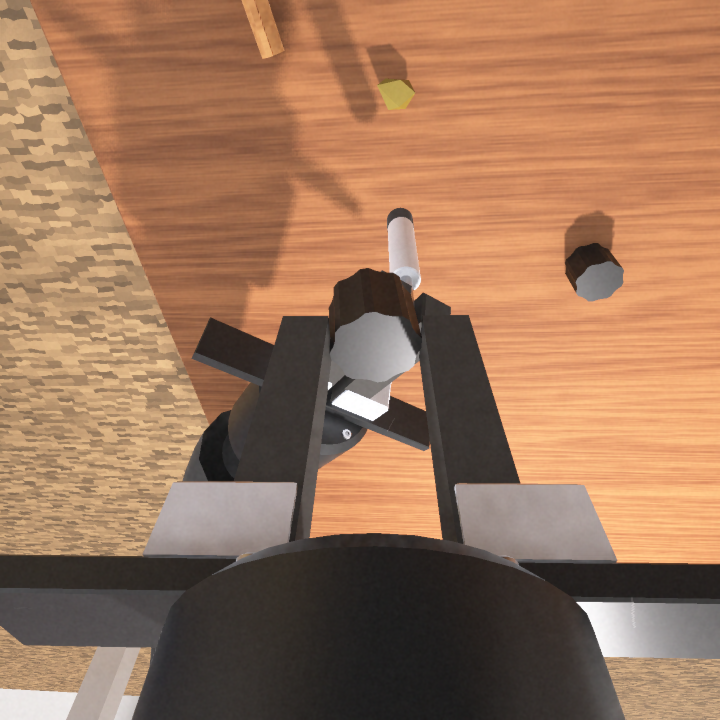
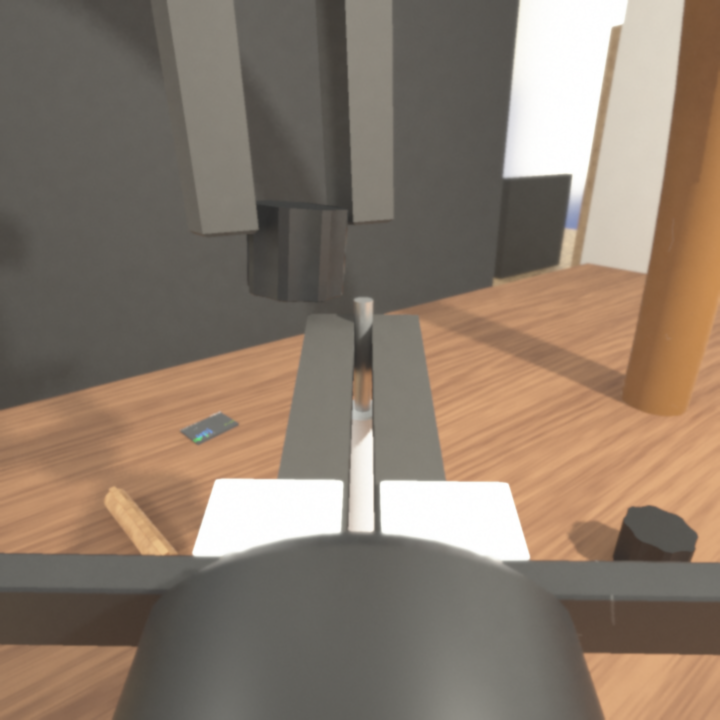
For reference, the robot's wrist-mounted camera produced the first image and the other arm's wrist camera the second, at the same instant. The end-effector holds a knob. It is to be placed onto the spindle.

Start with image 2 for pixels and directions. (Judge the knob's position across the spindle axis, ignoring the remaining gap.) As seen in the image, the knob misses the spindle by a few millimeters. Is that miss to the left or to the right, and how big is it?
To the left, 19.4 mm
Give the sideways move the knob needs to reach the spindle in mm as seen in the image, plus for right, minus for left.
+19.4 mm
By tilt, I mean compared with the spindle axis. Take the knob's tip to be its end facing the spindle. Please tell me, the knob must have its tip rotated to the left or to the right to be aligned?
To the right.
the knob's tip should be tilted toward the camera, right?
no
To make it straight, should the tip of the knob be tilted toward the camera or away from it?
The tip should be tilted 2° away from the camera.
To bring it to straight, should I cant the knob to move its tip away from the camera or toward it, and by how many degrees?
Tip away from the camera, 2°
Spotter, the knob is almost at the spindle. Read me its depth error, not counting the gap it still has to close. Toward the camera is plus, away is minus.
-6.2 mm
